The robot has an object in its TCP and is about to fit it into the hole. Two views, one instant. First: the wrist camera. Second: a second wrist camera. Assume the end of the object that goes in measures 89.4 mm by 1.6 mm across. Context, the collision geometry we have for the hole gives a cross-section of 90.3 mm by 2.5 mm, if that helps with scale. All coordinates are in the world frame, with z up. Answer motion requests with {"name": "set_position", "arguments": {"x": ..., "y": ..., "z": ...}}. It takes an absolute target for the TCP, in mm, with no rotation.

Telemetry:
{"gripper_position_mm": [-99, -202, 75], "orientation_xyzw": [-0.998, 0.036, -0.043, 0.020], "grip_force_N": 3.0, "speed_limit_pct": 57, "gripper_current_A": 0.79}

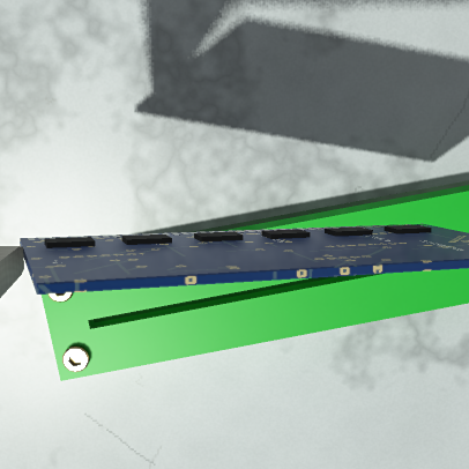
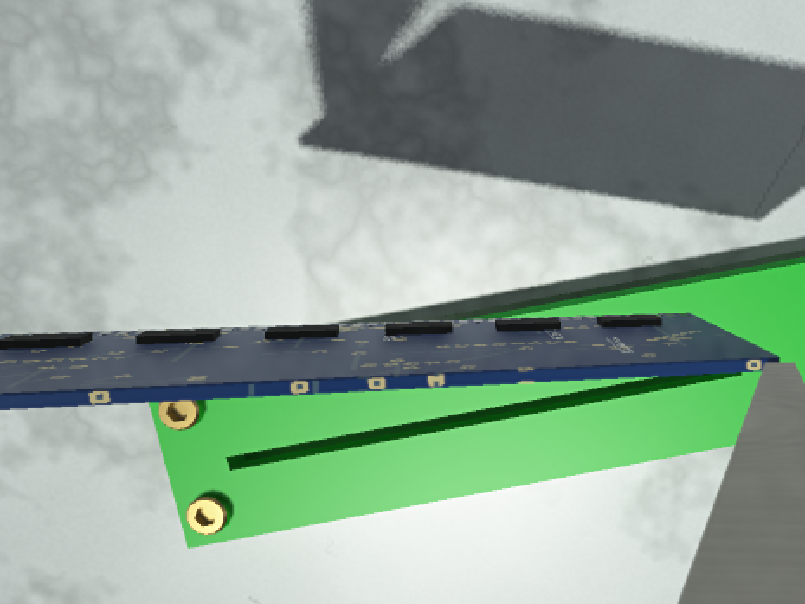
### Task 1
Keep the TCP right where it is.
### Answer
{"name": "set_position", "arguments": {"x": -99, "y": -202, "z": 75}}
